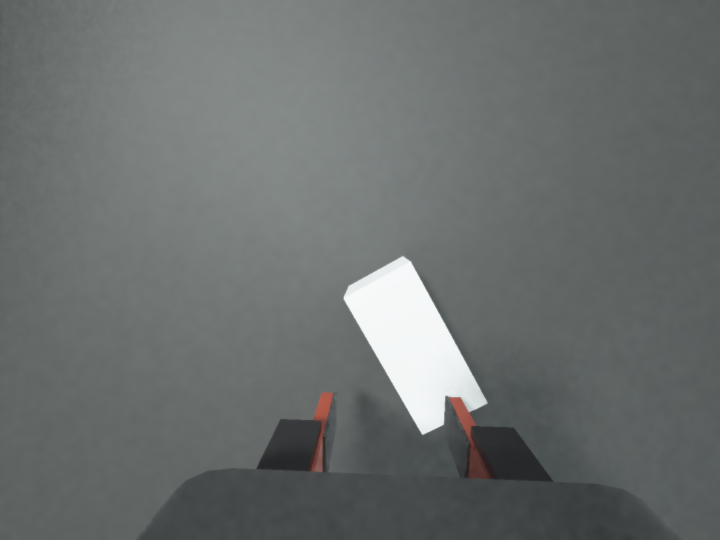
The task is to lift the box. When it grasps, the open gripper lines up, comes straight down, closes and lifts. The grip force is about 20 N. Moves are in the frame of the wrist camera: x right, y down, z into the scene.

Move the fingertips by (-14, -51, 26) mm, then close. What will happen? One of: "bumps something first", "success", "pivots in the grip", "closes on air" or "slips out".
bumps something first
